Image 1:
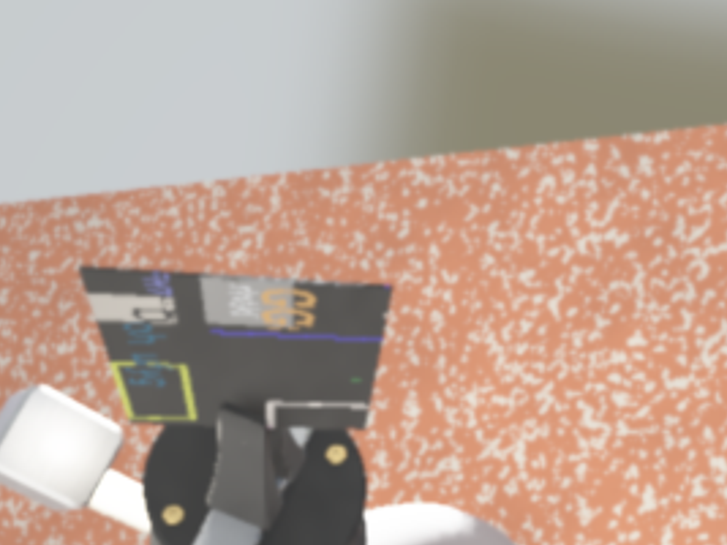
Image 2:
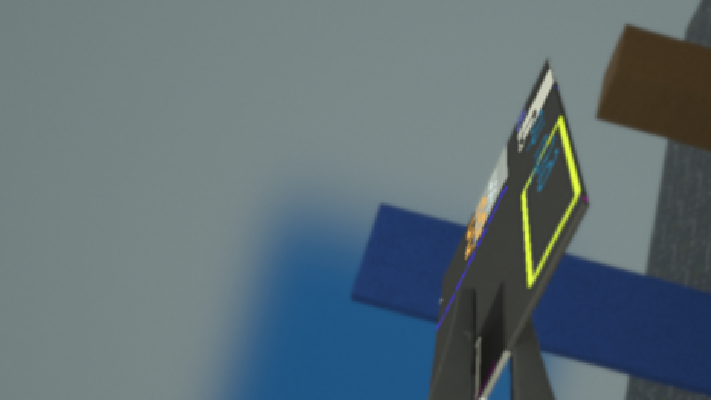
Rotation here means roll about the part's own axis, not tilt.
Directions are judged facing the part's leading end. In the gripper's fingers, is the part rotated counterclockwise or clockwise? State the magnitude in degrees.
23.8° counterclockwise
